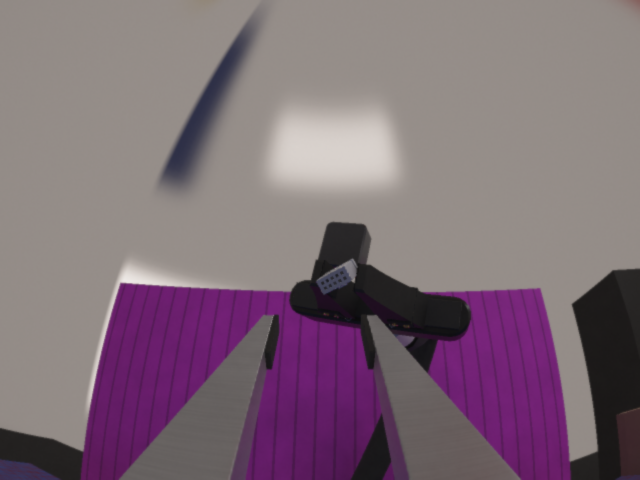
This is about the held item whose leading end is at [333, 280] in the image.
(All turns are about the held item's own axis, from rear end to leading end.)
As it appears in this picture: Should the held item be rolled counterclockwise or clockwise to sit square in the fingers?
Clockwise
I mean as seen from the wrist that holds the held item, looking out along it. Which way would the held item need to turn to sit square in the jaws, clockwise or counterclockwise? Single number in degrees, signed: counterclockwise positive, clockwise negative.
+32
